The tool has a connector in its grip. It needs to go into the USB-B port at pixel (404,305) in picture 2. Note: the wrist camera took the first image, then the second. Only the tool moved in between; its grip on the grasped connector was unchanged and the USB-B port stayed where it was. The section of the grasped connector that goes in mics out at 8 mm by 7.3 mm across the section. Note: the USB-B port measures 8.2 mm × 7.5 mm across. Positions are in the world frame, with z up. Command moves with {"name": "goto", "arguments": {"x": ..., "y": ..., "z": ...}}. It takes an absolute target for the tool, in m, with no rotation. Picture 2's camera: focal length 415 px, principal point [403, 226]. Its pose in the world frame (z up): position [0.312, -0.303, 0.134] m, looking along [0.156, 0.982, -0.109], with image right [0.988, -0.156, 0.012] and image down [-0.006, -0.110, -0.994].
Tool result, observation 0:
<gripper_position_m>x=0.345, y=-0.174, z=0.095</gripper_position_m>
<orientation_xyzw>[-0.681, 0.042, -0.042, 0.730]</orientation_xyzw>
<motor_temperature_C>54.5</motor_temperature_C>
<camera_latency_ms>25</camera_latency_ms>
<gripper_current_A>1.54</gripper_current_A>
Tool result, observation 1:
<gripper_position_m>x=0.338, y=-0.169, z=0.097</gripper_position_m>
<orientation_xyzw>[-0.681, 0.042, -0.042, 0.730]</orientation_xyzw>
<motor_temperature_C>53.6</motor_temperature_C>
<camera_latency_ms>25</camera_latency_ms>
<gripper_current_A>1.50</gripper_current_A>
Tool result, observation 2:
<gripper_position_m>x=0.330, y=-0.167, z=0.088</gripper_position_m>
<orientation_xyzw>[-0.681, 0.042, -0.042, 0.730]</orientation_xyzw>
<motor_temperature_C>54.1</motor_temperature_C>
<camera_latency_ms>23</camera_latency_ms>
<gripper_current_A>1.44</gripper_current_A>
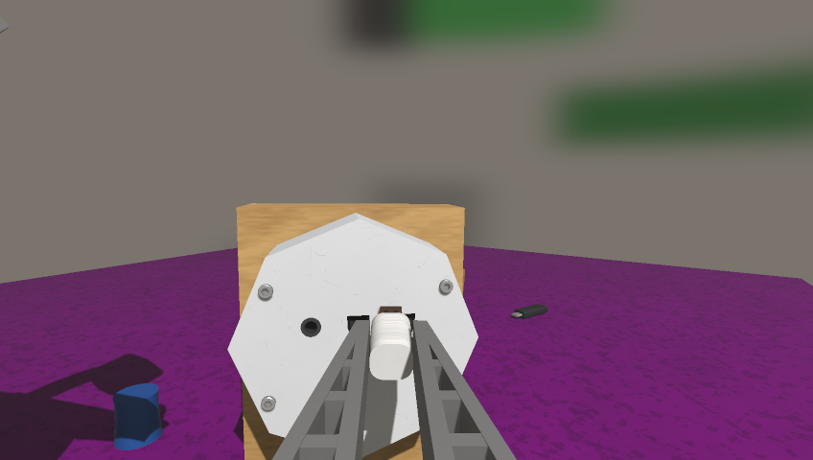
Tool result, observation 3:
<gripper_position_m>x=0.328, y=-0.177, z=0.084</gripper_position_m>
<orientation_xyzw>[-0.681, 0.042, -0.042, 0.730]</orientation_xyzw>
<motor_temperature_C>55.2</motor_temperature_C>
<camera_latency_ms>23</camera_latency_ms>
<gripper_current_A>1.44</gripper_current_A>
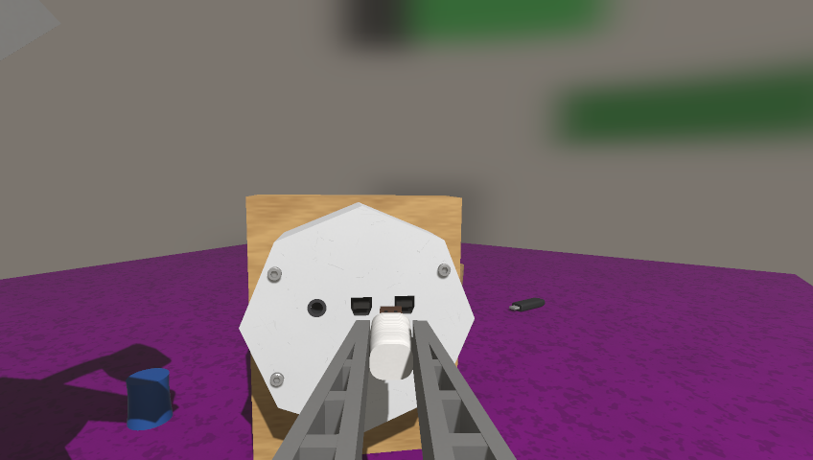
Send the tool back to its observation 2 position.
{"name": "goto", "arguments": {"x": 0.330, "y": -0.167, "z": 0.088}}
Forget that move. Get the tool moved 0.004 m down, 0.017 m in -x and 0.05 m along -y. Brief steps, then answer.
Now at x=0.328, y=-0.177, z=0.084
Move by x=-0.017, y=-0.050, z=-0.004
x: 0.328 - 0.017 = 0.311
y: -0.177 - 0.050 = -0.227
z: 0.084 - 0.004 = 0.080
=> {"name": "goto", "arguments": {"x": 0.311, "y": -0.227, "z": 0.080}}
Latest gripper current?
1.44 A
